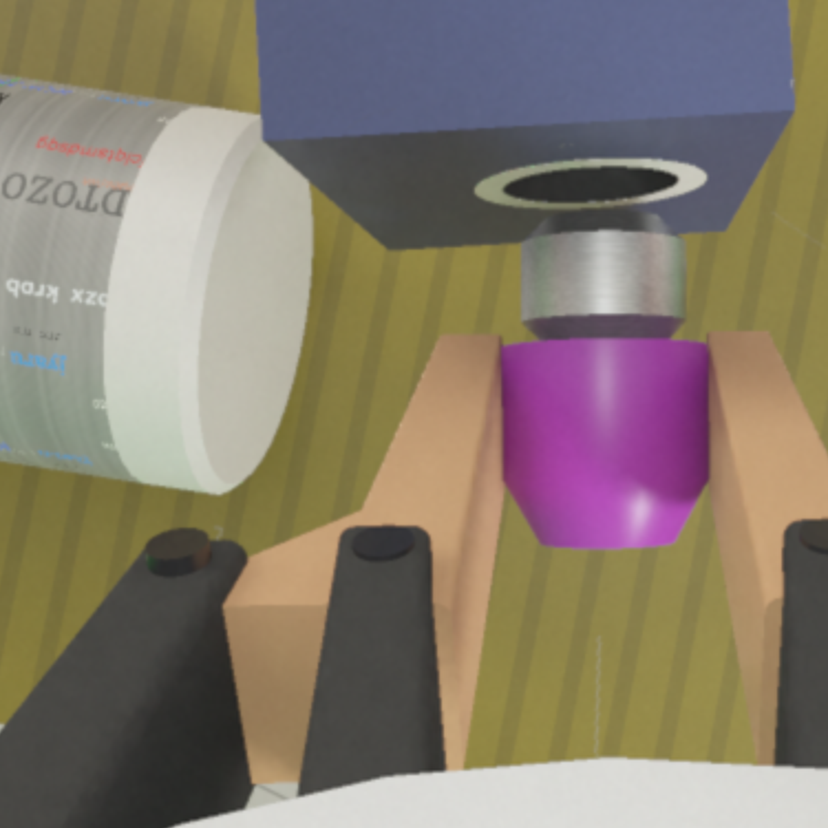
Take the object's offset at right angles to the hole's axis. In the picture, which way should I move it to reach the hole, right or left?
left
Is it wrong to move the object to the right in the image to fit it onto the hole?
Yes
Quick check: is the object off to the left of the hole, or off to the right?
It's off to the right.
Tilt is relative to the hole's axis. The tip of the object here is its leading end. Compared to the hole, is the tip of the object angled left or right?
Right.
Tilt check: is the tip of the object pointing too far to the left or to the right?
right
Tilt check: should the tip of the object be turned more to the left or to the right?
left
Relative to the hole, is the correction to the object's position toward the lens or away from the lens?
Toward the lens
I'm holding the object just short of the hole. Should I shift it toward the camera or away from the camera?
I should shift it toward the camera.
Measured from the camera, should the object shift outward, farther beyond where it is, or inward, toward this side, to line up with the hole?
Inward
